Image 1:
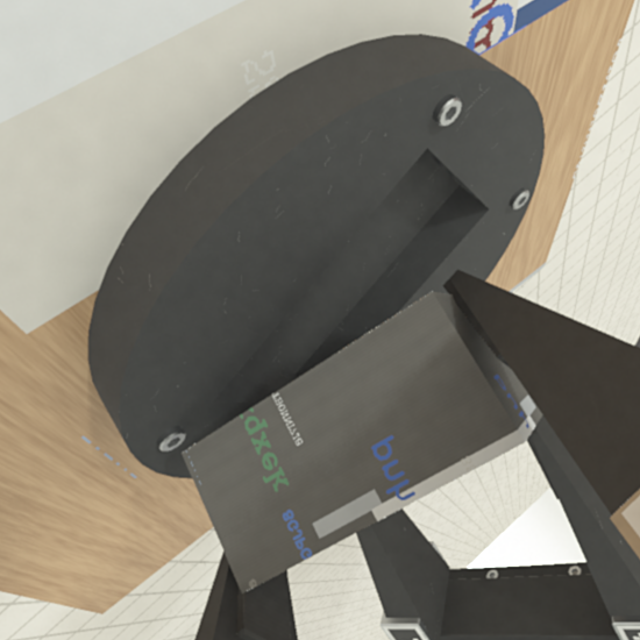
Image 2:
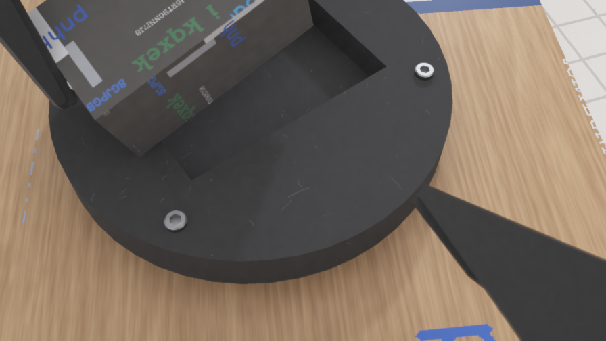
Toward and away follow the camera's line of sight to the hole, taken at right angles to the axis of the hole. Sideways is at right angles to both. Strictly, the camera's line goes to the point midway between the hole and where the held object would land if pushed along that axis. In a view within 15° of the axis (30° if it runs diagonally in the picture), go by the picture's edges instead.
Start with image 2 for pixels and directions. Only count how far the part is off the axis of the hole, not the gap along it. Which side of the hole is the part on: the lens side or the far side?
the far side

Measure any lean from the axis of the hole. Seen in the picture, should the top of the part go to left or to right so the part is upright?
right

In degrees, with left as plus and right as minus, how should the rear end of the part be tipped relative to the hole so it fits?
-10°

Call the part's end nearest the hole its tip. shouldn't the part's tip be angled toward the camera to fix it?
yes

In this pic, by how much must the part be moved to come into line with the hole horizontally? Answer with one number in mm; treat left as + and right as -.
-16 mm
